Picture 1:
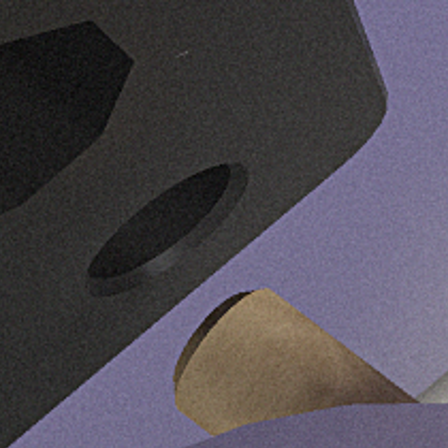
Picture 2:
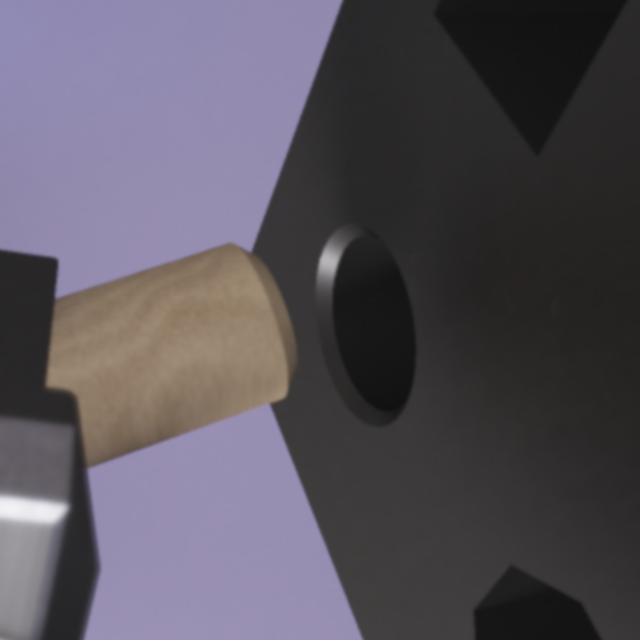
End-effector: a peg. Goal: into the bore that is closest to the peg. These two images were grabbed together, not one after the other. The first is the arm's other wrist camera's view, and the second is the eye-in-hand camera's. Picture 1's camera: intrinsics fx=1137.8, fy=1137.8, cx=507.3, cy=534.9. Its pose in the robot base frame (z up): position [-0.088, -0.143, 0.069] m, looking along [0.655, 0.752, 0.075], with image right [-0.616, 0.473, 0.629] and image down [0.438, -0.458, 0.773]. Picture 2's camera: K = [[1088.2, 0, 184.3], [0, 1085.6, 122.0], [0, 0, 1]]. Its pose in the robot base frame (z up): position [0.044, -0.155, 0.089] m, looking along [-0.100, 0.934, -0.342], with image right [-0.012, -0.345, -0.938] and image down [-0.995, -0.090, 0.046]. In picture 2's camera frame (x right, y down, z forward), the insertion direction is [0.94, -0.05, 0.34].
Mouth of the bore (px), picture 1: (168, 231)
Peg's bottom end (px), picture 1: (212, 340)
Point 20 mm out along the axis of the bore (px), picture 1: (279, 366)
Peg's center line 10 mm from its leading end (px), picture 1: (280, 392)
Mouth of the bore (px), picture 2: (361, 324)
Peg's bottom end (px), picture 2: (270, 314)
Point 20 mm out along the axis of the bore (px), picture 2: (201, 343)
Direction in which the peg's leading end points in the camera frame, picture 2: [0.93, -0.27, 0.23]
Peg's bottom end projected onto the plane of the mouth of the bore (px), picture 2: (372, 302)
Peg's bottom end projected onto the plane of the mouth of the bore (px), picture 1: (141, 254)
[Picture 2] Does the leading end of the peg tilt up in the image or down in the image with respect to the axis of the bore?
Up
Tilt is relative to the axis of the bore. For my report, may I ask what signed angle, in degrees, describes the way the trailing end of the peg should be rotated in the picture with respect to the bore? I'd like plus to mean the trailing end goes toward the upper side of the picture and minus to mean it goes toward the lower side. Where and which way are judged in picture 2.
+12°
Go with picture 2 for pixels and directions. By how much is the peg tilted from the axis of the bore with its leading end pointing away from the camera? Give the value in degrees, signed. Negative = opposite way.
-9
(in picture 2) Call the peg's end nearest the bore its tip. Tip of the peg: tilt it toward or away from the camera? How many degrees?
Away, 9°
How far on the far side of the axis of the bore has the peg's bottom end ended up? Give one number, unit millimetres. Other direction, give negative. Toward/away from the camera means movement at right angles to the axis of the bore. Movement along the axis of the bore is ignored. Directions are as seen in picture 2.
-3.4
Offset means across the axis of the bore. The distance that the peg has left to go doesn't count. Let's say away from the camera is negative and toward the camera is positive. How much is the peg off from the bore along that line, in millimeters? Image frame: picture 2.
+3.4 mm
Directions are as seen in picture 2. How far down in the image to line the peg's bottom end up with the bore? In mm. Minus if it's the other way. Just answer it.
2.3
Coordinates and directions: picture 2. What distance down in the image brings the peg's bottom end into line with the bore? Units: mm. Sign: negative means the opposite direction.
2.3
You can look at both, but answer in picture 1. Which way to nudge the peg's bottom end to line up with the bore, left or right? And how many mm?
4.1 mm right
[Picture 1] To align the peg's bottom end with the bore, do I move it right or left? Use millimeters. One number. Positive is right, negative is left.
4.1
